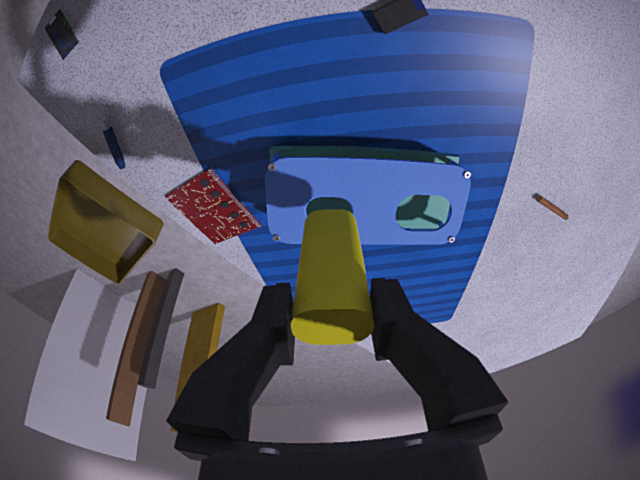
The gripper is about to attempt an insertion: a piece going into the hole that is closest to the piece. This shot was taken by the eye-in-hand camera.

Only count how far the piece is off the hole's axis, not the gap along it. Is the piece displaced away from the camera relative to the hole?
No
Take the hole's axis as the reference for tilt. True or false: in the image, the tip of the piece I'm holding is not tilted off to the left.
True
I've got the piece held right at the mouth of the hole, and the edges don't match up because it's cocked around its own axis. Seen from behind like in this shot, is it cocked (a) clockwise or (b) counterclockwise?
b
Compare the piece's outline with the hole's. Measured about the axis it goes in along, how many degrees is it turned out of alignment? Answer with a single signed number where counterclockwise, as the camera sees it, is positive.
+4 degrees
